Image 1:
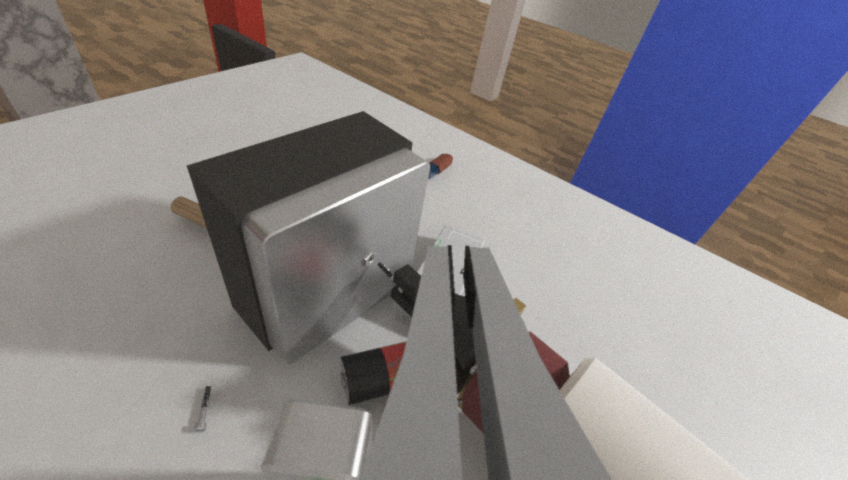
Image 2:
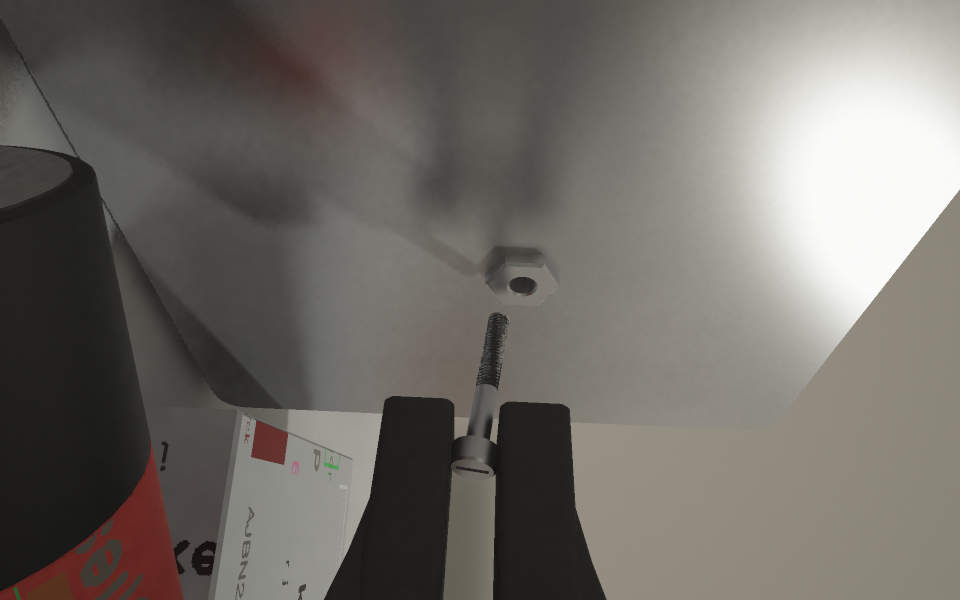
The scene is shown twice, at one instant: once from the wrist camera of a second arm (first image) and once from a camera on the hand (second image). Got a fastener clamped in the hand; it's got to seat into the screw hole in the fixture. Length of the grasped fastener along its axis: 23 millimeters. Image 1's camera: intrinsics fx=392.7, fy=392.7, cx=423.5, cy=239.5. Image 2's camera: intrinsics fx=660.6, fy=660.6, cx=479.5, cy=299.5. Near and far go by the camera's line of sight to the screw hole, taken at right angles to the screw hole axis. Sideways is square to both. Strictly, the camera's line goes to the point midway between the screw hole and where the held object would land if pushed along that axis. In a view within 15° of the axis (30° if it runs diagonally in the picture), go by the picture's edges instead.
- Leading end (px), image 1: [379, 263]
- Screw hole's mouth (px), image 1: [371, 259]
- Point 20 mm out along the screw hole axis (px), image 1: [395, 280]
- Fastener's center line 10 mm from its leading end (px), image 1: [390, 274]
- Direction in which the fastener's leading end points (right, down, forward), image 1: [-0.68, -0.65, 0.35]
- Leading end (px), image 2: [499, 318]
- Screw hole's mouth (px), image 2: [522, 286]
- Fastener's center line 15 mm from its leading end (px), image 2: [482, 411]
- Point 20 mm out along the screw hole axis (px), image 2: [522, 416]
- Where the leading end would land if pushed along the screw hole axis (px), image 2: [499, 302]
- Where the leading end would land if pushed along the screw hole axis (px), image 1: [375, 260]
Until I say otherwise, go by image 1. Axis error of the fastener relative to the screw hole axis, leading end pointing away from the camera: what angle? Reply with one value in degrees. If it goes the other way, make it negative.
-5
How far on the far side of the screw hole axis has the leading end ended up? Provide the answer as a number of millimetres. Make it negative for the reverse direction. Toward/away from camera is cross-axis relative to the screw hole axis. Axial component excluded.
4.4
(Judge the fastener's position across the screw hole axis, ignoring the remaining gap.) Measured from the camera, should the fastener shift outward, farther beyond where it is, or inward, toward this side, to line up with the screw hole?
Inward
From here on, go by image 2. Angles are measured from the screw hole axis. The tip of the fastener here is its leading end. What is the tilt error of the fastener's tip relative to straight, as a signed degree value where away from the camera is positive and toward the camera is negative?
+2°
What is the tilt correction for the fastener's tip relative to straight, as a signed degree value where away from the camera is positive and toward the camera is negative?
-2°
